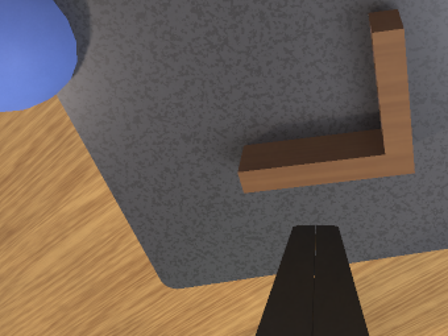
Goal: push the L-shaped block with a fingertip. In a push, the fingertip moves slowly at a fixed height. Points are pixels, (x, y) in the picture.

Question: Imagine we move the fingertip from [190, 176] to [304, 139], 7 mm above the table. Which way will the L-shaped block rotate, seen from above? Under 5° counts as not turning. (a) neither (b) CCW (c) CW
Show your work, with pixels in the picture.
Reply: In the picture, it goes mostly right.
The center of mass is at [352, 128]. Projected to the push's height, it's at [352, 123].
The push's line passes through the center of mass.
Pushing right, through the center of mass, slides it with almost no turn.
Answer: a
